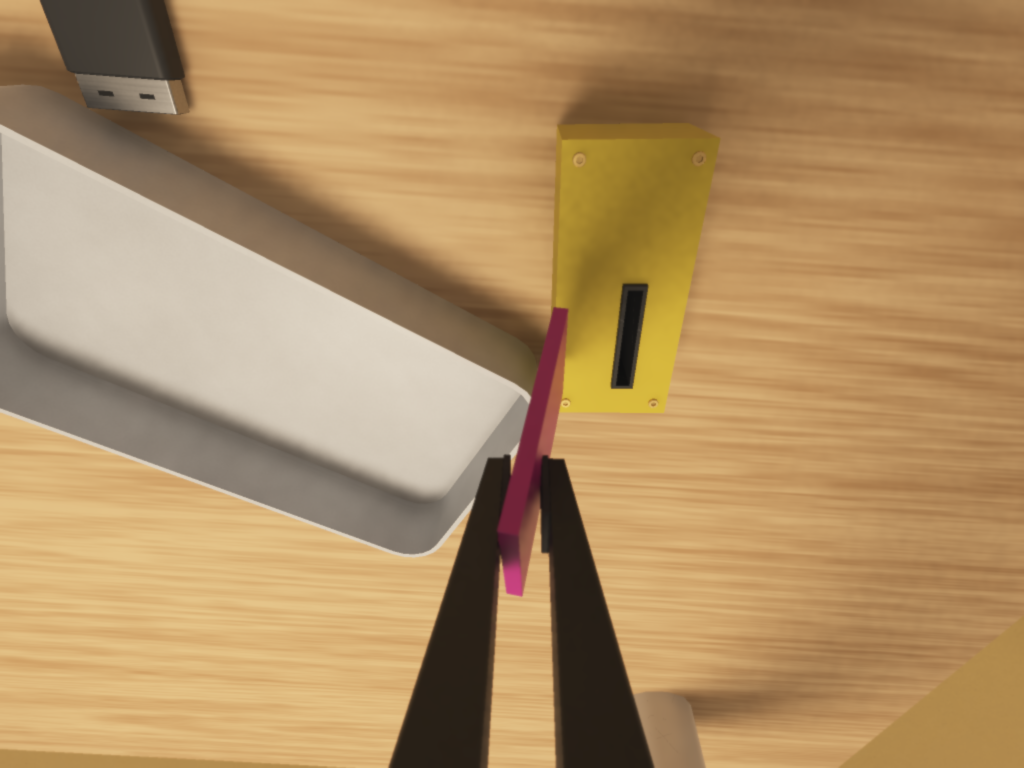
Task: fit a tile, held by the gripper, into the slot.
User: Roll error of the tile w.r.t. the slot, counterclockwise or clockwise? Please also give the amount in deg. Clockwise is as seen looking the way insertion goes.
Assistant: Clockwise, 1°

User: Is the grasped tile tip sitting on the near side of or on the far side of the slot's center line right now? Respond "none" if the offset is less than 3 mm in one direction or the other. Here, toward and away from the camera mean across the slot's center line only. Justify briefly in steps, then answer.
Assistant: Tip at (558, 353), slot at (628, 341)
Gap along the axis ≈ 17.5 mm
Pushed straight in, it lands at (556, 328)
Its miss has a component of 28.2 px to the near side
Scale that way ≈ 2.32 px/mm
Offset = 28.2 / 2.32 = 12.2 mm
Final answer: Near side

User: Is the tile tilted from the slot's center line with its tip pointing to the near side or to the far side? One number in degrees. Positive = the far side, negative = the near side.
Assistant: -11

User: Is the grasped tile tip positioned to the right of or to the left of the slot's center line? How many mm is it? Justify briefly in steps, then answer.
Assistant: Tip at (558, 353), slot at (628, 341)
Gap along the axis ≈ 17.5 mm
Pushed straight in, it lands at (556, 328)
Its miss has a component of 67.8 px left
Scale that way ≈ 2.7 px/mm
Offset = 67.8 / 2.7 = 25.1 mm
Final answer: Left, 25.1 mm

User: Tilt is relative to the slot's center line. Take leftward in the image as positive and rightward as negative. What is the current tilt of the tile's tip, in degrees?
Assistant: -14°

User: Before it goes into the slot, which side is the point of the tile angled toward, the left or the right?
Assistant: It's angled toward the right.

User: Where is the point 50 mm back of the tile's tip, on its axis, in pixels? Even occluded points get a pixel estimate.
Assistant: (531, 478)

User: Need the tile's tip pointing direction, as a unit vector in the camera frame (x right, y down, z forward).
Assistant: [0.21, -0.75, 0.63]

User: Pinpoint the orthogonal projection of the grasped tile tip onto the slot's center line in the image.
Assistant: (636, 366)
